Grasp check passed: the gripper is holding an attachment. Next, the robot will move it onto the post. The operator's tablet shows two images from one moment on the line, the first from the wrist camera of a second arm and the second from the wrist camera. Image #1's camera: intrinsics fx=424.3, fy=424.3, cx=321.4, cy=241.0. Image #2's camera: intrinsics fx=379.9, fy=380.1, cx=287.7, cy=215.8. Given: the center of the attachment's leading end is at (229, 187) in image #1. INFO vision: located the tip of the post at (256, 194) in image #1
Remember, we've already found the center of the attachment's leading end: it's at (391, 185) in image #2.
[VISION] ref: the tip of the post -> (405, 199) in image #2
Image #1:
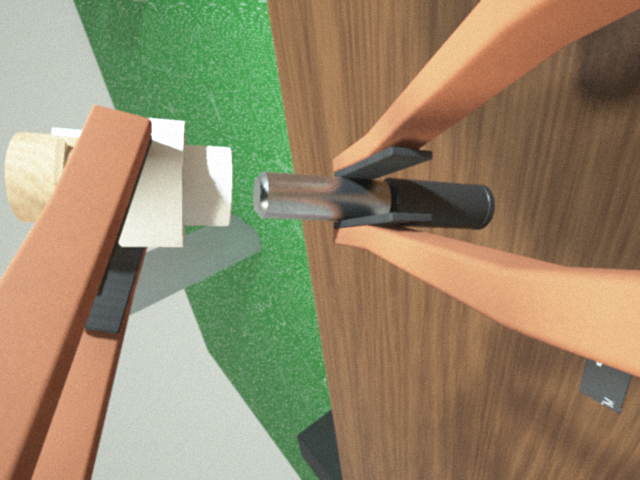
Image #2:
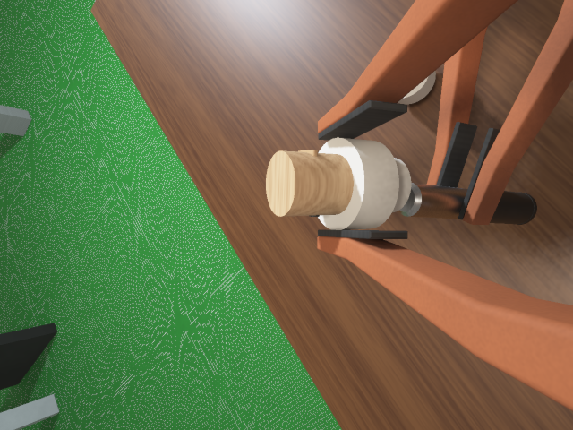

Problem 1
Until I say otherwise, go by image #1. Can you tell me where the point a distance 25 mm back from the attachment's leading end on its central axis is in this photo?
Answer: (138, 183)
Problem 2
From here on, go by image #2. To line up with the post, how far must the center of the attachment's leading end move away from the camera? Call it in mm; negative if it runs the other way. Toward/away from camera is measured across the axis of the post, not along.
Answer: 0
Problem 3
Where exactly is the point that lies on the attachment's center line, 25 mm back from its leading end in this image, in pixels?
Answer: (342, 184)
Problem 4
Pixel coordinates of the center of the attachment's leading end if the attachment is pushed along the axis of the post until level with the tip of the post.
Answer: (407, 186)
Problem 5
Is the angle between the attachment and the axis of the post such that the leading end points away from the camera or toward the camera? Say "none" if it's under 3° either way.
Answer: none
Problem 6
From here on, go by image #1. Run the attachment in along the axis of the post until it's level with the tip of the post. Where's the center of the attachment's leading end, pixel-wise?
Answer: (260, 189)
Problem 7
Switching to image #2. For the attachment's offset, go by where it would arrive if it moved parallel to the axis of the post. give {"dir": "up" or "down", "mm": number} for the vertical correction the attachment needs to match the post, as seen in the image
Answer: {"dir": "down", "mm": 5}
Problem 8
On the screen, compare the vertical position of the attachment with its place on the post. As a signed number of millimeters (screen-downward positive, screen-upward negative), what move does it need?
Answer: +5 mm
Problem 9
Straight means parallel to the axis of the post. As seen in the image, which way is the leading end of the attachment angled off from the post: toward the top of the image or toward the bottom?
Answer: top
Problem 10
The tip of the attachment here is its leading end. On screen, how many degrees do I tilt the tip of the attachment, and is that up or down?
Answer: 3.9°, down
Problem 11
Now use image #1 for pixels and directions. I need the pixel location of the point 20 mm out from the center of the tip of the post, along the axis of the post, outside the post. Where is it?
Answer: (190, 190)
